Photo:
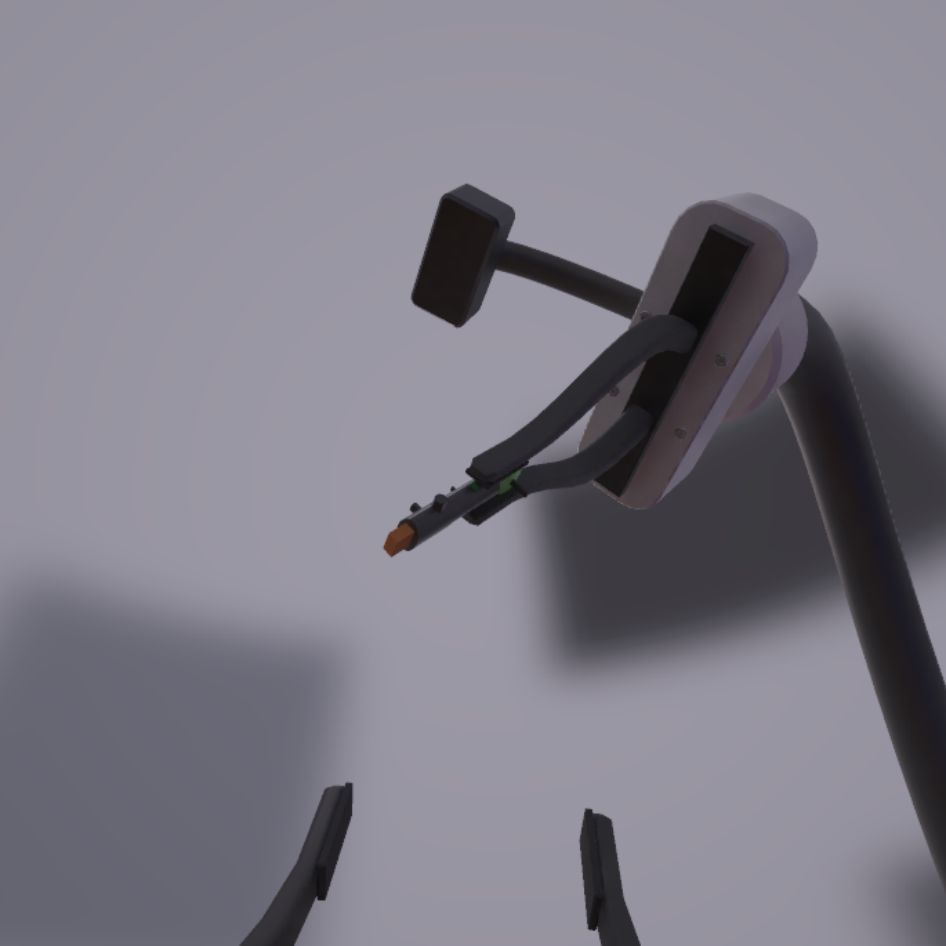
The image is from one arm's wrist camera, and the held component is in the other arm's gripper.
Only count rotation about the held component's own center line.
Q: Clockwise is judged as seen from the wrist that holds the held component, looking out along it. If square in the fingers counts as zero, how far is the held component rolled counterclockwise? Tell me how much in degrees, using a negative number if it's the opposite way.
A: +8
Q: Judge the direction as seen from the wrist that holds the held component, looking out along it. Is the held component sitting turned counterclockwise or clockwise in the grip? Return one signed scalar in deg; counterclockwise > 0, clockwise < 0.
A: +8
